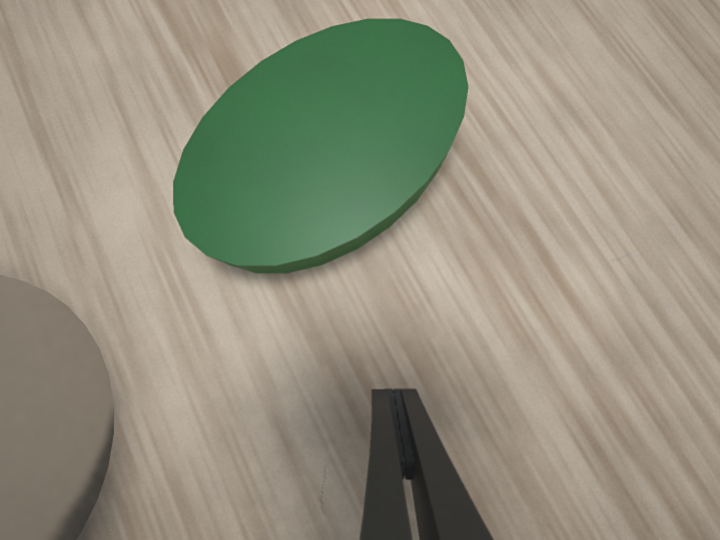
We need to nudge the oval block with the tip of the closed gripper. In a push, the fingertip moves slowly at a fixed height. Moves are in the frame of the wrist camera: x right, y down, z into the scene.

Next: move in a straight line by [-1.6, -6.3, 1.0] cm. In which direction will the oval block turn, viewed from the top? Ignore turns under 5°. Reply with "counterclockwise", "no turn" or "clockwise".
no turn

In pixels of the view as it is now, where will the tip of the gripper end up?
[344, 203]

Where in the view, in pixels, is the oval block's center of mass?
[327, 146]

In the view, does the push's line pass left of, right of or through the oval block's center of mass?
Through it

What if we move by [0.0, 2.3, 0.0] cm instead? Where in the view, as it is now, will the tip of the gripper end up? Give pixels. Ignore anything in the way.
[393, 465]

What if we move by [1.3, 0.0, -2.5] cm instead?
[459, 441]

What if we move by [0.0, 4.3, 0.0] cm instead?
[393, 528]

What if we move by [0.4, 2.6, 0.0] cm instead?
[406, 476]

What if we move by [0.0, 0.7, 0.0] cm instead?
[393, 416]

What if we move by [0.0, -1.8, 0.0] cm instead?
[393, 337]
